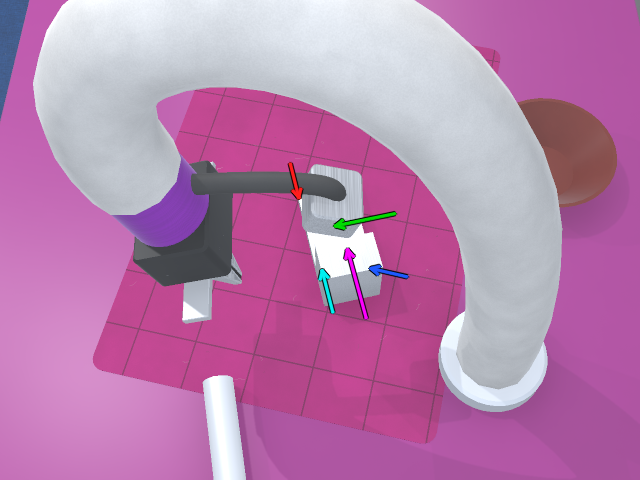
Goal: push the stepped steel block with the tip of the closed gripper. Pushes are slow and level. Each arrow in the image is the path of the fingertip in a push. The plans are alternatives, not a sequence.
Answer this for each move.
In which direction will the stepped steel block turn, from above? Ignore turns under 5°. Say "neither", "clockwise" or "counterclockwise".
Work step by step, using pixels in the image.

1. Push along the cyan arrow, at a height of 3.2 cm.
Center of mass: (342, 253)
Path: (332, 312) to (322, 270)
Looking along the push, its line passes 2.3 cm left of the center of mass.
Pushing on the left turns it clockwise.
Answer: clockwise

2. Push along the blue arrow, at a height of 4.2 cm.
Center of mass: (342, 253)
Path: (406, 276) to (370, 268)
Looking along the push, its line passes 1.9 cm left of the center of mass.
Pushing on the left turns it clockwise.
Answer: clockwise
